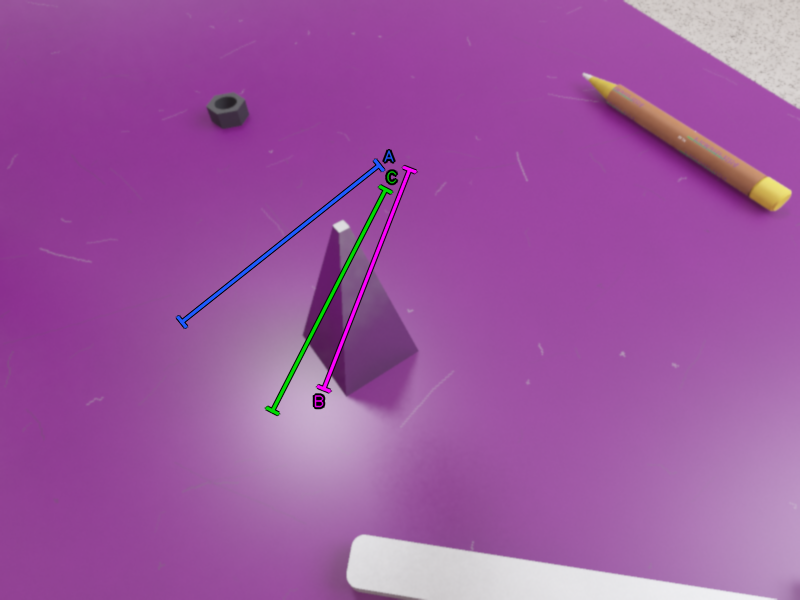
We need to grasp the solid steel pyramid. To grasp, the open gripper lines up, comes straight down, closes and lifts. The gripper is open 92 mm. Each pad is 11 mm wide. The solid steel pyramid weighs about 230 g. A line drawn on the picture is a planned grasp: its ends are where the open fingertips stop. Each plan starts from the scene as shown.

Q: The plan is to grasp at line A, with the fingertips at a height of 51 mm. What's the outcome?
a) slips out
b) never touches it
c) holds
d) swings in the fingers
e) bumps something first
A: b

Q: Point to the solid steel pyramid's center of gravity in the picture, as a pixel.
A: (355, 317)

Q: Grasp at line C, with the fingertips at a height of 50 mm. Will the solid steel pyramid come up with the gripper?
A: Yes
